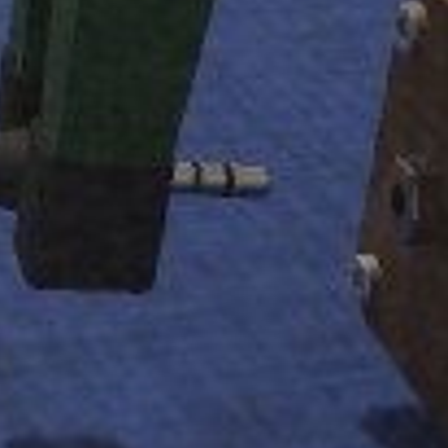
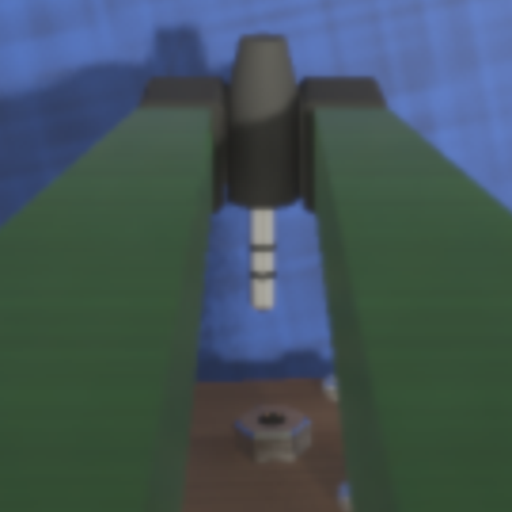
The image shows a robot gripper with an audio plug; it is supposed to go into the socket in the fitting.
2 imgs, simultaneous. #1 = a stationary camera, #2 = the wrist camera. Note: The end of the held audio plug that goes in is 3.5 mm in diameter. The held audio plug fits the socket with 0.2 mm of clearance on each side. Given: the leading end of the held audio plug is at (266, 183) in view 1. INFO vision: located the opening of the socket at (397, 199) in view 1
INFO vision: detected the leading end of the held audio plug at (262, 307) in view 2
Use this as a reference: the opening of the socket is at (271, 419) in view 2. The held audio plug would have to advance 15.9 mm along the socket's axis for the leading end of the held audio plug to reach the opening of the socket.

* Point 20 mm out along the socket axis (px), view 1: (226, 199)
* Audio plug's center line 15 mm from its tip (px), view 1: (132, 176)
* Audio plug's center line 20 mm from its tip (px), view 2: (262, 151)
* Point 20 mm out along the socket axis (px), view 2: (265, 269)
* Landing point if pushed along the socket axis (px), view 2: (267, 427)
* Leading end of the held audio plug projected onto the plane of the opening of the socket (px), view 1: (403, 183)
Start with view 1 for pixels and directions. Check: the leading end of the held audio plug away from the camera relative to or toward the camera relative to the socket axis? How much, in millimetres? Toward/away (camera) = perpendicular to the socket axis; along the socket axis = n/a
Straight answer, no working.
Toward, 2 mm
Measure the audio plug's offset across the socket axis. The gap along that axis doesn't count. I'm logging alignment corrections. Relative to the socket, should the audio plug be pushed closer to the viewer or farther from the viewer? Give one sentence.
It should be pushed farther from the viewer.
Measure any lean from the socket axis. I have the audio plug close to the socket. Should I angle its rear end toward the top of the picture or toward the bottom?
Bottom
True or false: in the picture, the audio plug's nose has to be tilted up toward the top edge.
True
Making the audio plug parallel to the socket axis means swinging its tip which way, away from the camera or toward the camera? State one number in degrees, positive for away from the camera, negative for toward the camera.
1
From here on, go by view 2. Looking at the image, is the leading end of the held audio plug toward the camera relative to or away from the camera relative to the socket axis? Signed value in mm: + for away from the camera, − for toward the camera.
-2
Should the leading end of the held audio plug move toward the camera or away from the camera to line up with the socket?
Away
